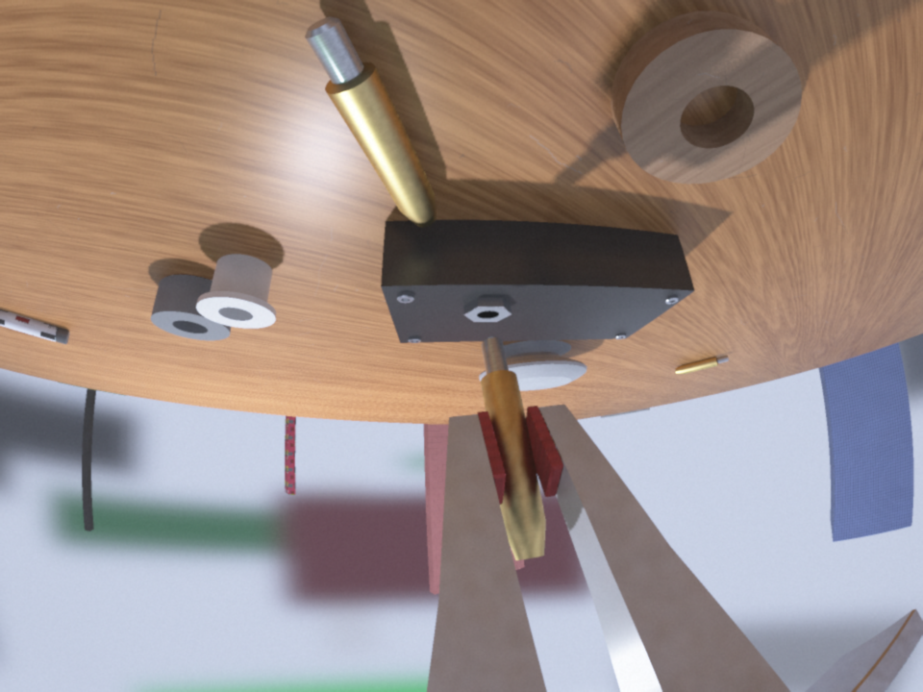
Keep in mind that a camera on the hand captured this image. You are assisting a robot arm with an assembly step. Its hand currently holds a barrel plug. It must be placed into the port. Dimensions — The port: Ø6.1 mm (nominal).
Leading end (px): [491, 341]
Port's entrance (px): [488, 314]
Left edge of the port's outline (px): [476, 315]
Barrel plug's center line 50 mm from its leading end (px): [528, 546]
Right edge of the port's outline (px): [499, 313]
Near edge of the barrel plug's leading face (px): [490, 336]
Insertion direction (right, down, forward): [-0.04, -0.96, 0.29]
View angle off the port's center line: 69°
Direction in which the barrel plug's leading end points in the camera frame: [-0.11, -0.82, 0.56]
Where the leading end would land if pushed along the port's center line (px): [489, 308]
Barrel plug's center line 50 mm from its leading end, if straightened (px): [501, 541]
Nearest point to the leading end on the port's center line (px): [490, 345]
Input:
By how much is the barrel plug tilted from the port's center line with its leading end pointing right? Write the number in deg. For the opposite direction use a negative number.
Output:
-6
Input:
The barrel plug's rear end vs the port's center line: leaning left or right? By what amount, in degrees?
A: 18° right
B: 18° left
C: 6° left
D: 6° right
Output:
D
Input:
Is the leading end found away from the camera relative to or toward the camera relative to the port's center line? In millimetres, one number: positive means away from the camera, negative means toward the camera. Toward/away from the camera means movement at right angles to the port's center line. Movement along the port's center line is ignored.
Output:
-4.1
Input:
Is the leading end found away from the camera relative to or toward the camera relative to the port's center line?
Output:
Toward
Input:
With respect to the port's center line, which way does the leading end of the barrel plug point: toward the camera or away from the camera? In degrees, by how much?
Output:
Away, 16°
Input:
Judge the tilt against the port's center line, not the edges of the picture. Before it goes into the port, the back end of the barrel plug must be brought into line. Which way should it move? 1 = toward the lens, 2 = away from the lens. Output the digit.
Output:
2
